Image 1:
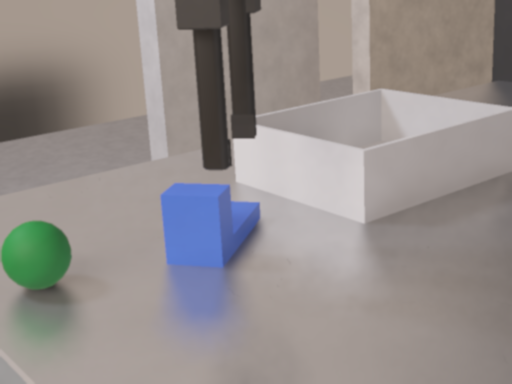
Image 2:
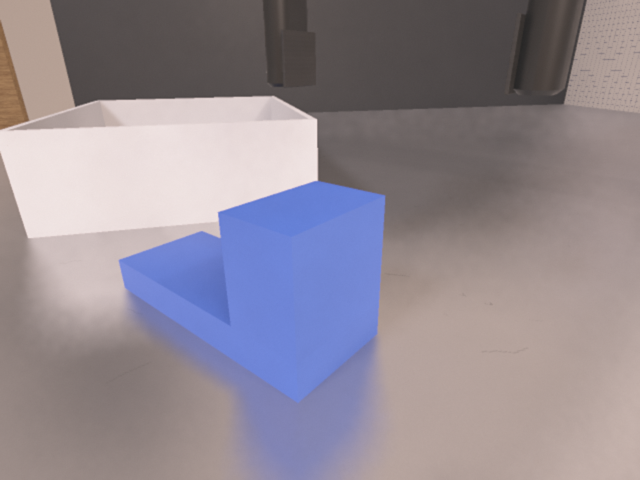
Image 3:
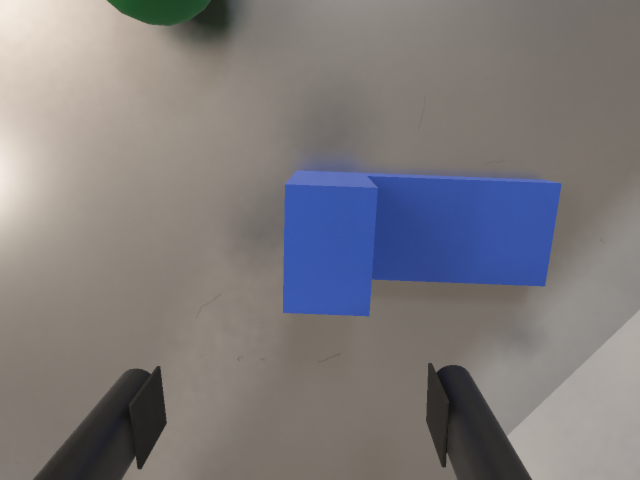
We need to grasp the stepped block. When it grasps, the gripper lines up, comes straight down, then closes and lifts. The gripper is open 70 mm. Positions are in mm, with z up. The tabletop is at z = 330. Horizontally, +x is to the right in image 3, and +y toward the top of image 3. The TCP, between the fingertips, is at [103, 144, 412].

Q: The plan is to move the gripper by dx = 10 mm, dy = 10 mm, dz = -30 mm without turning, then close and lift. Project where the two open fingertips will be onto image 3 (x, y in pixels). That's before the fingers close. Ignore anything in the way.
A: [224, 314] and [439, 311]

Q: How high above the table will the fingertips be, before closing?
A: 52 mm

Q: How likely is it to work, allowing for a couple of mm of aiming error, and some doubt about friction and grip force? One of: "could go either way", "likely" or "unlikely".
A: could go either way

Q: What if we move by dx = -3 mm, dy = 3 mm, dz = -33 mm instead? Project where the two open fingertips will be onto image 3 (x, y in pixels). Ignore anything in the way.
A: [189, 331] and [397, 329]

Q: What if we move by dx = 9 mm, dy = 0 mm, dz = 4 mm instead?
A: [194, 403] and [467, 401]

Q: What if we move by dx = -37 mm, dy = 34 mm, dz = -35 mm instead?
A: [82, 241] and [295, 237]
